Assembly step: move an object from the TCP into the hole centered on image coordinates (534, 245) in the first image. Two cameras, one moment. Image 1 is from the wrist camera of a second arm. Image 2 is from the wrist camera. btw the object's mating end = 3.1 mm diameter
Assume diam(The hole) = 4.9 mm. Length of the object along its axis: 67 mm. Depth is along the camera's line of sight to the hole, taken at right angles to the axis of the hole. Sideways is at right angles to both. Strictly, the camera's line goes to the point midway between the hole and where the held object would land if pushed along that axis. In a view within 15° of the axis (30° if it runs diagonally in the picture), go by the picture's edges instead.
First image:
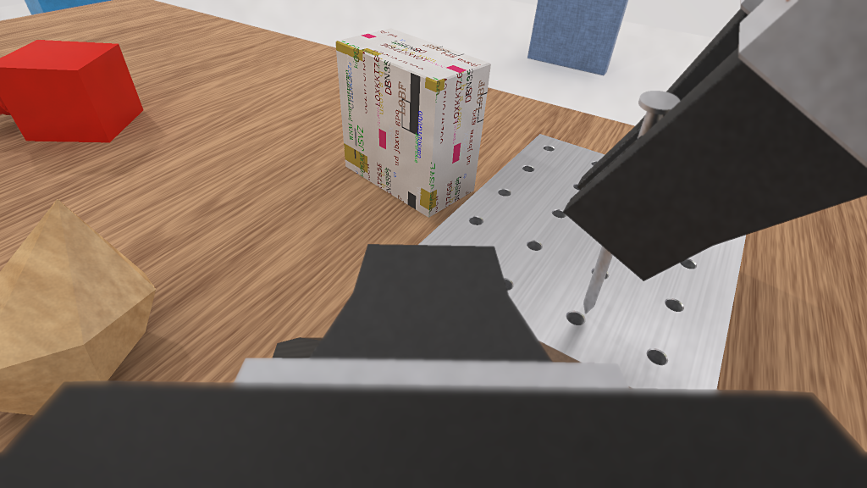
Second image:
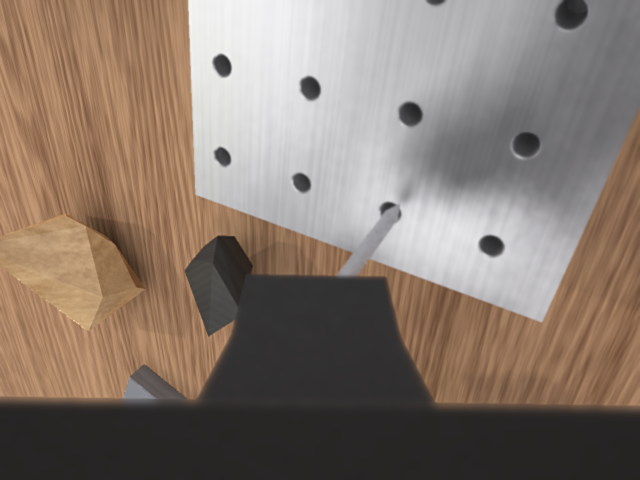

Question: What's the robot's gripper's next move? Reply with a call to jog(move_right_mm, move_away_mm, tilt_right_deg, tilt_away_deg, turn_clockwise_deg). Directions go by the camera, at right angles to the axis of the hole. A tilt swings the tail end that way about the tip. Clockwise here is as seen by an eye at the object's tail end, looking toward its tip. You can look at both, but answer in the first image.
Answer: jog(-20.8, 23.6, 3, 8, 0)
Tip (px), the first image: (585, 313)
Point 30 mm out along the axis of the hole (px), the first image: (554, 168)
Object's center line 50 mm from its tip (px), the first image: (634, 173)
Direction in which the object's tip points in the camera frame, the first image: [0.04, 0.69, 0.72]
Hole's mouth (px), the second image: (309, 88)
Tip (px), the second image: (399, 204)
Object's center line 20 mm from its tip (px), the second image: (359, 258)
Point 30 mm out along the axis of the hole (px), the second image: (226, 129)
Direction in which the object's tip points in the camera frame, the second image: [0.48, -0.56, 0.68]
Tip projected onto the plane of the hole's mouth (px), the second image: (400, 204)
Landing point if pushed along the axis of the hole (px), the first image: (585, 314)

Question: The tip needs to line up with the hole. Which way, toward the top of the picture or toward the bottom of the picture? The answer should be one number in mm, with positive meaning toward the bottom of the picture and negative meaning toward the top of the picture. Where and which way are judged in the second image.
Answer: -31.5

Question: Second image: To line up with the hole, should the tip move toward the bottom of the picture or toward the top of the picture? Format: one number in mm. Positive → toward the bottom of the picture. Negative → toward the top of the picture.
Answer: -31.5
